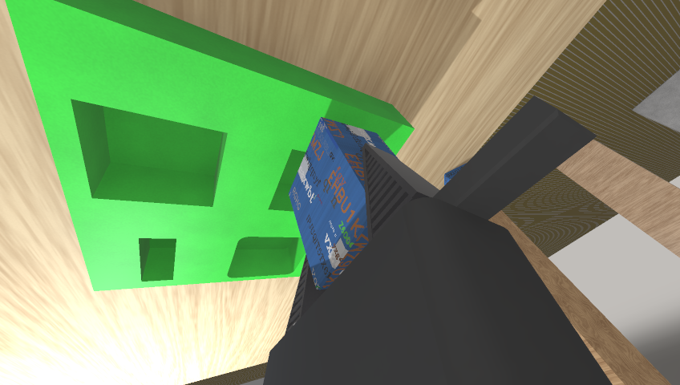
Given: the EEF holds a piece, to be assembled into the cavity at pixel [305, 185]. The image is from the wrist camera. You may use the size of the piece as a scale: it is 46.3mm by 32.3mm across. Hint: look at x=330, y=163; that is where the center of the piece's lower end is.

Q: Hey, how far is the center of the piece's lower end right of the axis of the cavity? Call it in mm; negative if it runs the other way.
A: 18
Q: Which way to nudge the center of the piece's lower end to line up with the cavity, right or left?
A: Left
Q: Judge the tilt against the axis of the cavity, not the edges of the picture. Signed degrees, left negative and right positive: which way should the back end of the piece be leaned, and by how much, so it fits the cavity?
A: -3°
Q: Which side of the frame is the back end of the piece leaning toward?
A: Right
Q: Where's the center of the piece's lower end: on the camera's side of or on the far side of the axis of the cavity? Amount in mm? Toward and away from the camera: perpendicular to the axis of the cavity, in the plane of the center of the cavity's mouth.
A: 19 mm to the camera's side
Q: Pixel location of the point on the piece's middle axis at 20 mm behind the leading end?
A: x=343, y=188
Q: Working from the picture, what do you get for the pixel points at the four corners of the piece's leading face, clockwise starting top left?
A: x=321, y=118, x=373, y=133, x=337, y=196, x=290, y=191
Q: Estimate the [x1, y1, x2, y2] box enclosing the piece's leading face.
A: [290, 118, 373, 196]
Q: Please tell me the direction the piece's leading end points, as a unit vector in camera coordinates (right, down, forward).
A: [-0.34, -0.68, 0.65]
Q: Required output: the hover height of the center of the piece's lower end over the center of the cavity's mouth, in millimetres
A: 9
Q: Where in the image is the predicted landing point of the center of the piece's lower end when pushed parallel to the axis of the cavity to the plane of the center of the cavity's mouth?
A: x=326, y=152
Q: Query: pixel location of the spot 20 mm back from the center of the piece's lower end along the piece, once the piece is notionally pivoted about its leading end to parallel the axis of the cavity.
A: x=342, y=189
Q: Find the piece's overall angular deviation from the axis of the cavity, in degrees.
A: 3
